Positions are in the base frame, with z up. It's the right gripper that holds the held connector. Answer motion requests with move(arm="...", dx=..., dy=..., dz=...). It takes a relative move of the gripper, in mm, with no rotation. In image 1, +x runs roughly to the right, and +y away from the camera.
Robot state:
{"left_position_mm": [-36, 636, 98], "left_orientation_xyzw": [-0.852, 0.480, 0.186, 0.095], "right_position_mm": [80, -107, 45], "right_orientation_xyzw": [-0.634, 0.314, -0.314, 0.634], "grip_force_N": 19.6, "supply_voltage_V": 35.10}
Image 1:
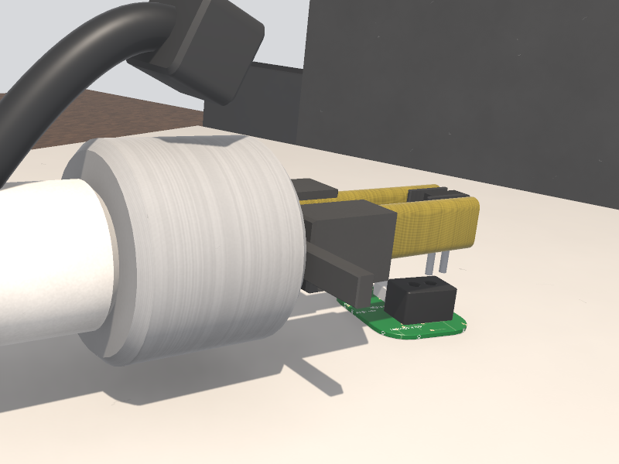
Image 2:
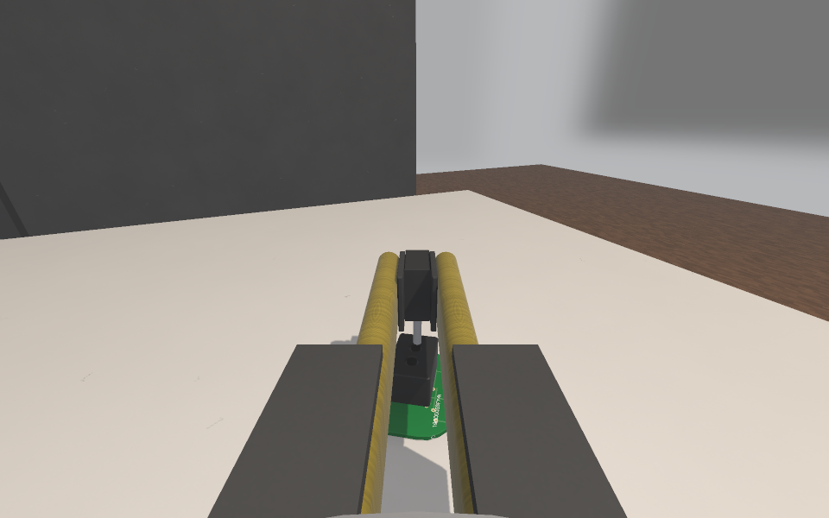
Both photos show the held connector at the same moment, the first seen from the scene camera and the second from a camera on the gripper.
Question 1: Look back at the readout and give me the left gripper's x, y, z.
[-36, 636, 98]
